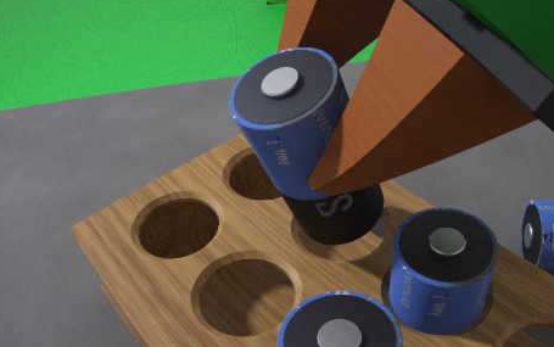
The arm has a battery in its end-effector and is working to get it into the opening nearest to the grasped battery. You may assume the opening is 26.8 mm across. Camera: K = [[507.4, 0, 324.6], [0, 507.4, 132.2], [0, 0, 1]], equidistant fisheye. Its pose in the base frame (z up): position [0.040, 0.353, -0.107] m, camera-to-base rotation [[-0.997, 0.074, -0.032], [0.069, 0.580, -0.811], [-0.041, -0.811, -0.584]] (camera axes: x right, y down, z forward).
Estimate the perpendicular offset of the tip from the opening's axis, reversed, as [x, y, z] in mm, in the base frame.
[-0.1, 0.1, 0.0]
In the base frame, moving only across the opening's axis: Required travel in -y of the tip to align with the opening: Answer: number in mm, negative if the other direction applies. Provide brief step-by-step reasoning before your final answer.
Move right ≈ 0.1 mm, along [-1.00, 0.07, 0.00]
Move away from the camera ≈ -0.1 mm, along [-0.07, -1.00, 0.00]
y: 0.1 × 0.07 + -0.1 × -1.0 = 0.1 mm
Answer: -0.1
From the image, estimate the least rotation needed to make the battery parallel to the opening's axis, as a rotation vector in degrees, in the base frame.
[10, -15, 0]
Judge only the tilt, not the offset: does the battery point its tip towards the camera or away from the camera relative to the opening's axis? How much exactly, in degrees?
away, 12 degrees
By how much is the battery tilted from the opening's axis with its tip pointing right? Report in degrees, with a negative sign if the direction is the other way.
14
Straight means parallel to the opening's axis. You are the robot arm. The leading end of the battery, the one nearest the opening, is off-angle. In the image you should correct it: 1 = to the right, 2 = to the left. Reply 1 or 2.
2
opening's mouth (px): (341, 224)
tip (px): (340, 206)
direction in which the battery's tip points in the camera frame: [0.28, 0.65, 0.71]
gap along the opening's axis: 7.3 mm
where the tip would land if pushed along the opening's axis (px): (341, 223)
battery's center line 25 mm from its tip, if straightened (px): (338, 138)
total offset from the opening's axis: 0.1 mm
